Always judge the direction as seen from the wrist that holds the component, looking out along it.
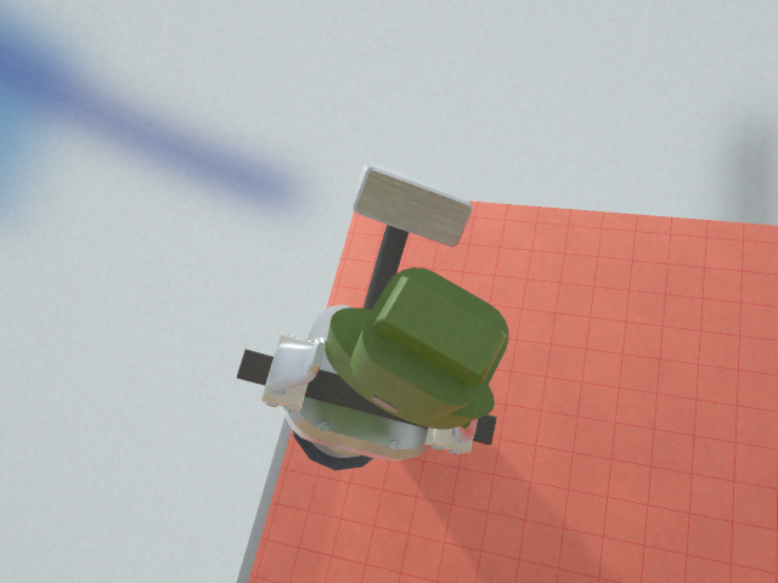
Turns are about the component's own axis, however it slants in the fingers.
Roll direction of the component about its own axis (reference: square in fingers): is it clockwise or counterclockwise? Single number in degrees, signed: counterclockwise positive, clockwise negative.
15.5
